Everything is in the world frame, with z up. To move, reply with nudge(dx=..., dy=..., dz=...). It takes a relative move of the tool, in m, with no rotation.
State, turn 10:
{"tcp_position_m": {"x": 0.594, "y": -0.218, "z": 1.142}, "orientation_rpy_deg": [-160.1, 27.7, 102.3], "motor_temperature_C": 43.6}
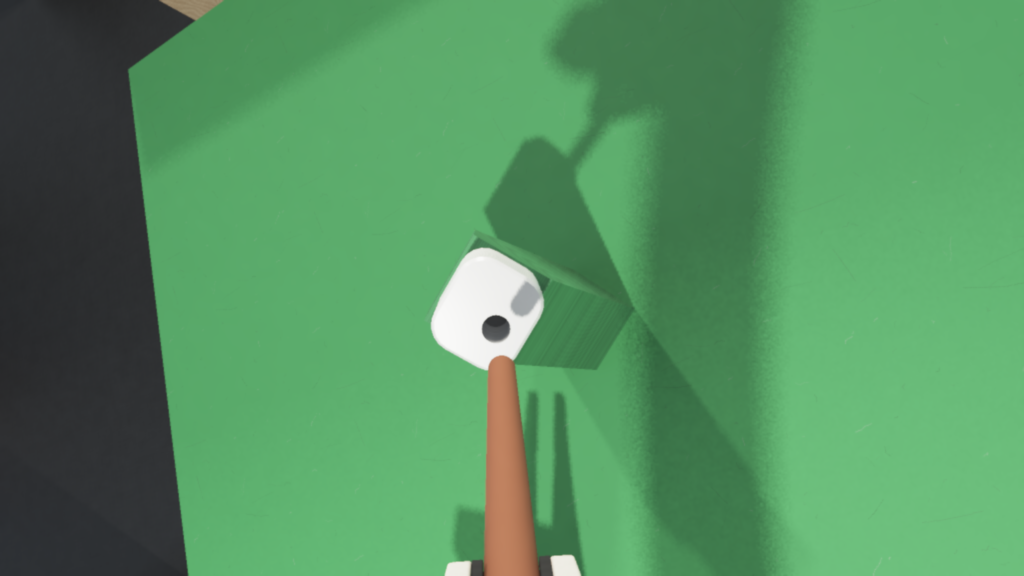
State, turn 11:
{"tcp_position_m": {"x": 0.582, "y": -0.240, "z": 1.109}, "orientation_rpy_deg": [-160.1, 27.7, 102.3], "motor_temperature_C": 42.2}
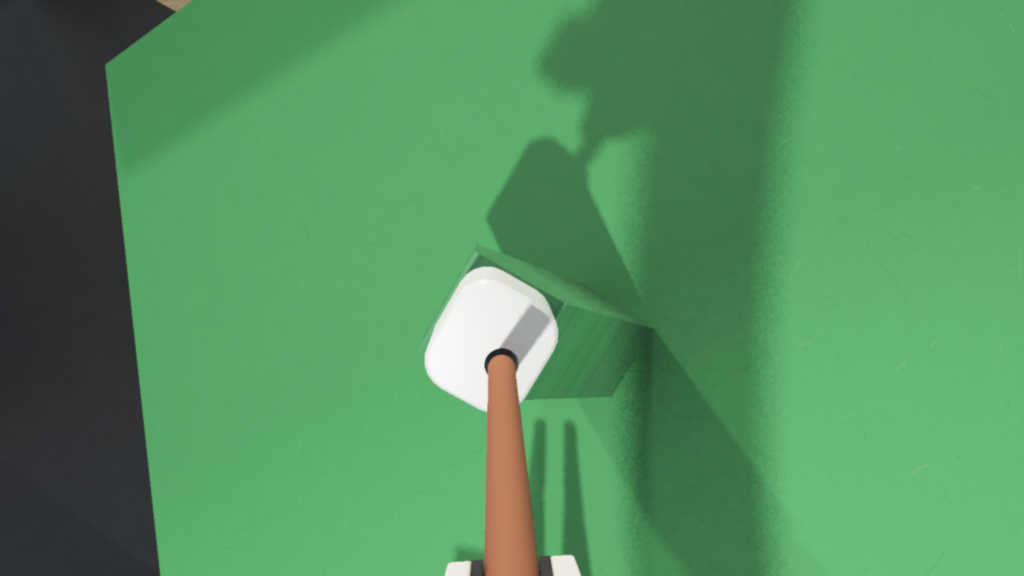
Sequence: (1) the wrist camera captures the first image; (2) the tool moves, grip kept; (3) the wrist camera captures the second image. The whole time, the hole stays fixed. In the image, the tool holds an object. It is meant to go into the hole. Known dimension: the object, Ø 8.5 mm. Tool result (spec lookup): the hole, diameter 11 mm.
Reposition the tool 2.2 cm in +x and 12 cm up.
nudge(dx=0.022, dy=0.000, dz=0.120)
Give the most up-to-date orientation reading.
[-160.1, 27.7, 102.3]
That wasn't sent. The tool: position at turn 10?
{"x": 0.594, "y": -0.218, "z": 1.142}
